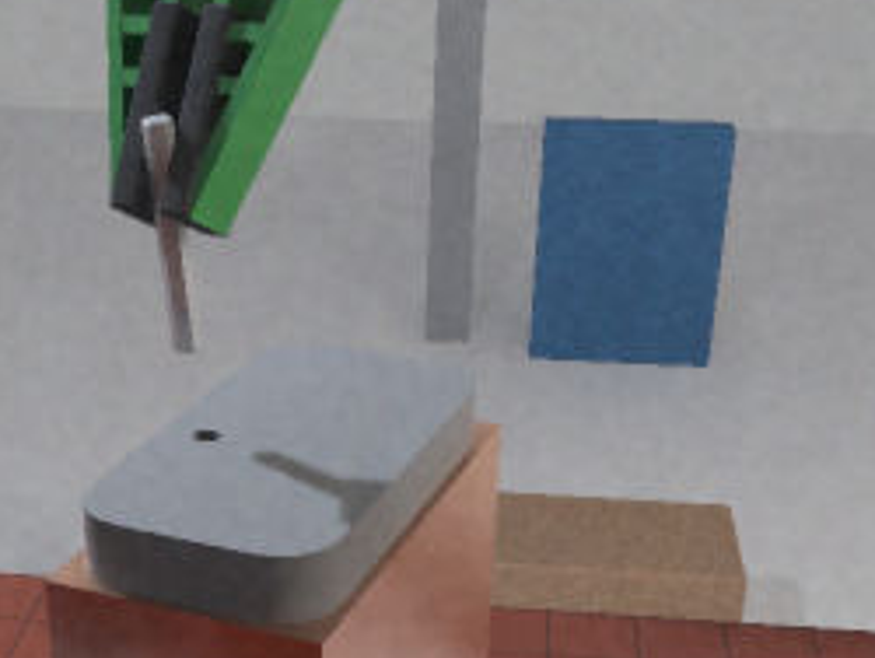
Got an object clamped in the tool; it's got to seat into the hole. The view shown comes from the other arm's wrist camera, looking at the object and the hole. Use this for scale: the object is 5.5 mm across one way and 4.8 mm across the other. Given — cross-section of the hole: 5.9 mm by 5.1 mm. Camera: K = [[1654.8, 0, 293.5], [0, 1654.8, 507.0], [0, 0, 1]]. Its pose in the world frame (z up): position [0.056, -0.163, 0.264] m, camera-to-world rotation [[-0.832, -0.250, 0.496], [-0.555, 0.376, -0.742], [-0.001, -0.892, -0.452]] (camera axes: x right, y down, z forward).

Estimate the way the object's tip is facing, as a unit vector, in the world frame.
[-0.03, -0.11, -0.99]
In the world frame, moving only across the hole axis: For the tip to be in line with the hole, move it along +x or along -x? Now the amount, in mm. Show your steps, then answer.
Move right ≈ 2.9 mm, along [-0.79, -0.61, 0.00]
Move to the far side ≈ -3.1 mm, along [0.61, -0.79, 0.00]
x: 2.9 × -0.79 + -3.1 × 0.61 = -4.2 mm
Answer: -x, 4.2 mm
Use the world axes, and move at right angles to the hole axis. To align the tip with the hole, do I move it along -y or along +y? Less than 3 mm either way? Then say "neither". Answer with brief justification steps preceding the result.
Move right ≈ 2.9 mm, along [-0.79, -0.61, 0.00]
Move to the far side ≈ -3.1 mm, along [0.61, -0.79, 0.00]
y: 2.9 × -0.61 + -3.1 × -0.79 = 0.7 mm
Answer: neither
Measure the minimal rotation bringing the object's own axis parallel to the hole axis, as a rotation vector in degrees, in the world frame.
[6, -2, 0]
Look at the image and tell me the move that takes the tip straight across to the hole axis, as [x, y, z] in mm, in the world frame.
[-4.2, 0.7, 0.0]
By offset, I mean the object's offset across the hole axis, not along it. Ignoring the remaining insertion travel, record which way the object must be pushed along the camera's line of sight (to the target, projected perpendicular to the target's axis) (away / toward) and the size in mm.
Toward, 3.1 mm
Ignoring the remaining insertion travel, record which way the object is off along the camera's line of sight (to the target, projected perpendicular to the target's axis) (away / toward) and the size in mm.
Away, 3.1 mm
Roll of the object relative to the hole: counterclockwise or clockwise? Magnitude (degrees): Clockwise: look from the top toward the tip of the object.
Can't tell exactly from this view: somewhere between 14 degrees clockwise and 40 degrees counterclockwise. A closer look or another angle would help.
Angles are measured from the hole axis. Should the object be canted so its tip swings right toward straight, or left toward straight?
Left
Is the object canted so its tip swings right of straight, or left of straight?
Right
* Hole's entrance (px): (206, 435)
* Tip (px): (187, 349)
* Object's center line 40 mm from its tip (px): (159, 136)
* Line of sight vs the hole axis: 66 degrees
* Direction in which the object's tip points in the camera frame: [0.09, 0.86, 0.51]
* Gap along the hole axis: 16.1 mm
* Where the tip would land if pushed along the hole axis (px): (190, 429)
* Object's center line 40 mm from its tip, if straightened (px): (180, 130)
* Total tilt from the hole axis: 6 degrees
